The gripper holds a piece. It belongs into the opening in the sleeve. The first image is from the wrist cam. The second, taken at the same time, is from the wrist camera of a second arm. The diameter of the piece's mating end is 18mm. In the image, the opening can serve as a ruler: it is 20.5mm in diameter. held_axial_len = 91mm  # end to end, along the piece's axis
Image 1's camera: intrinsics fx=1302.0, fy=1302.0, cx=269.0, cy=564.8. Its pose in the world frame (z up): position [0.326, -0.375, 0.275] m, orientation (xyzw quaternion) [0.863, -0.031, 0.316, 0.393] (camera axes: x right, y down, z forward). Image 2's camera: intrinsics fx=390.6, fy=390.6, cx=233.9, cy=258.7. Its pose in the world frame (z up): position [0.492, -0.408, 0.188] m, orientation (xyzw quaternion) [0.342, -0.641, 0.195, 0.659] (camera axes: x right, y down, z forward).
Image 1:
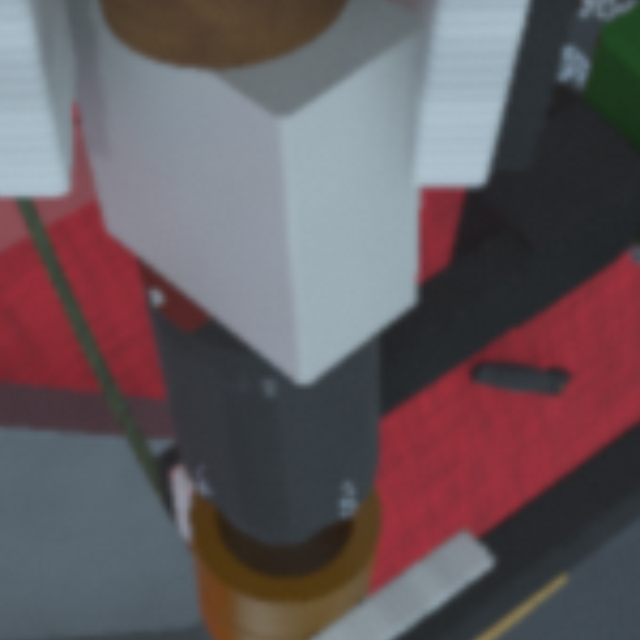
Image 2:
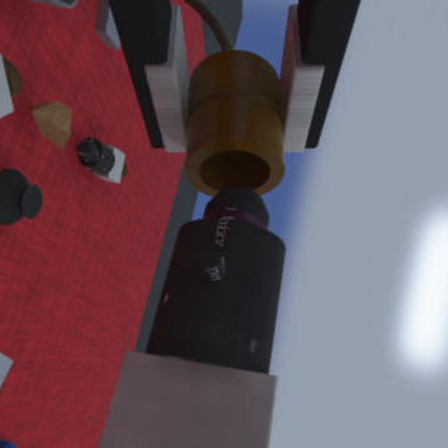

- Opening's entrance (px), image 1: (285, 513)
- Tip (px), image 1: (283, 505)
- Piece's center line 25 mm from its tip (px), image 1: (270, 391)
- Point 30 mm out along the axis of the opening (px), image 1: (288, 413)
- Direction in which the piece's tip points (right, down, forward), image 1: [0.07, 0.53, 0.85]
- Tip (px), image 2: (240, 200)
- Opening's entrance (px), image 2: (234, 173)
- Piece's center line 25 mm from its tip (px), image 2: (223, 281)
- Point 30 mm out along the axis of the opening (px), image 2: (234, 272)
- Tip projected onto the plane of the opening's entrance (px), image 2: (240, 177)
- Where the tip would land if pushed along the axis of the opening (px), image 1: (282, 528)
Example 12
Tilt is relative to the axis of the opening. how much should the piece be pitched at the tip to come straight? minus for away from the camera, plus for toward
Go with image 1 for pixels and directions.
-9°
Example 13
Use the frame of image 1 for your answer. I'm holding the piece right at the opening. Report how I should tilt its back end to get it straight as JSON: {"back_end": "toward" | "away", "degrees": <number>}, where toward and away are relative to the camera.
{"back_end": "toward", "degrees": 9}
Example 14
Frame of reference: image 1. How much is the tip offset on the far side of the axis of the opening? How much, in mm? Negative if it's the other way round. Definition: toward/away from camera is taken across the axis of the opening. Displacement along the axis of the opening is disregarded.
-2.3
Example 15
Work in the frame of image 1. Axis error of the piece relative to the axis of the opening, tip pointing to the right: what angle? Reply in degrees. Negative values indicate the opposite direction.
+5
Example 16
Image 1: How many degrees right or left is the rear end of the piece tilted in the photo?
5° left.
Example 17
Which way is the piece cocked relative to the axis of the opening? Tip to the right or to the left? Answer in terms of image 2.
Right
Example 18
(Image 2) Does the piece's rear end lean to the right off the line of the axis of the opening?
No
